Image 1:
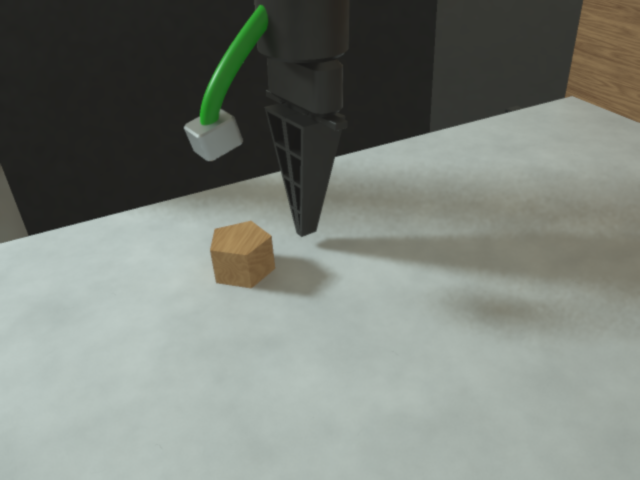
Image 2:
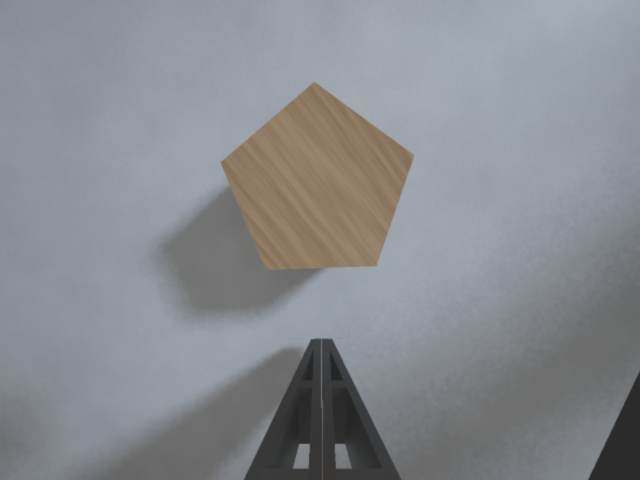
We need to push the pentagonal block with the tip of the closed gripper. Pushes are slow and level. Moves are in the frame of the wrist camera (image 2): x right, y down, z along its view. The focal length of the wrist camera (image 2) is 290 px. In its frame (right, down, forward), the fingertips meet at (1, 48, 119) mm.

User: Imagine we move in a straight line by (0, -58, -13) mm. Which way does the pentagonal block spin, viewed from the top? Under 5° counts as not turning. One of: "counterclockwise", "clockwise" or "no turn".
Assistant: no turn

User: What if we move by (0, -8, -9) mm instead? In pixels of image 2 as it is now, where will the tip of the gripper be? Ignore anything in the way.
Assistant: (321, 346)

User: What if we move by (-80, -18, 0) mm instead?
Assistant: (126, 311)
